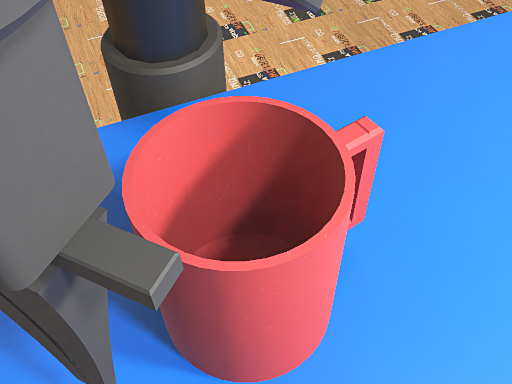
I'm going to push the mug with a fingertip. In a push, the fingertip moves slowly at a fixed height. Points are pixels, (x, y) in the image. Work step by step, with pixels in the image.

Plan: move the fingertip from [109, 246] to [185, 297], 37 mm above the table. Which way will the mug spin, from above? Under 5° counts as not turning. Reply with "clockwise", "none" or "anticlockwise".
Center of mass: [255, 248]
Looking along the push, its line passes 36 mm right of the center of mass.
Pushing on the right turns it counterclockwise.
Answer: anticlockwise
